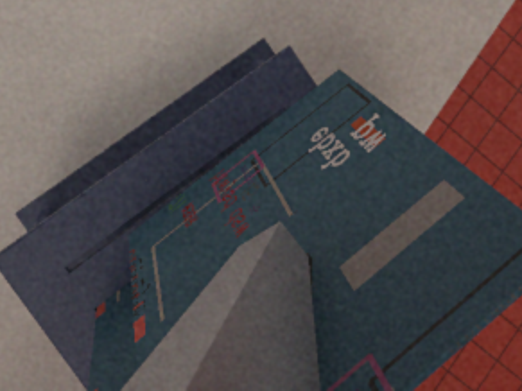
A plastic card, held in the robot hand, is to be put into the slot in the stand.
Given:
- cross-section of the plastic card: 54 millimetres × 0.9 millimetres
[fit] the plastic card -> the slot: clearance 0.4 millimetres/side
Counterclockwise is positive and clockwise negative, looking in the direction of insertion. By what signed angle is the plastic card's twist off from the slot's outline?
+3.0°
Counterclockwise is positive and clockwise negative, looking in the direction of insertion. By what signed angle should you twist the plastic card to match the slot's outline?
-3.0°
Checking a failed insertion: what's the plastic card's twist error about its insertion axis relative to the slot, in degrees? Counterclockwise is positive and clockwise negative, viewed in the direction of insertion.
3.0°
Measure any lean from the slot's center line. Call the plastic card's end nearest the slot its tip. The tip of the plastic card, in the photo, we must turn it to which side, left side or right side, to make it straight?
right
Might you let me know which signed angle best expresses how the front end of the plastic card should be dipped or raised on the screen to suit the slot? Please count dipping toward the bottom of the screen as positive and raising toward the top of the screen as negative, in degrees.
+7.7°
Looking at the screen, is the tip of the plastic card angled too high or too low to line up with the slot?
Too high
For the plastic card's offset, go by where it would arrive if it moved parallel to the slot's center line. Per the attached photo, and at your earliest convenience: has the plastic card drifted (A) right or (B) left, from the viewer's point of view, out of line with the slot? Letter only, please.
A
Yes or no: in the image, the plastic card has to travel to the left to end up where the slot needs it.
Yes
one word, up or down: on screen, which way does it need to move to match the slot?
down
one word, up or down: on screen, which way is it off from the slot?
up
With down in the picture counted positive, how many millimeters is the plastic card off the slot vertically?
-8.2 mm
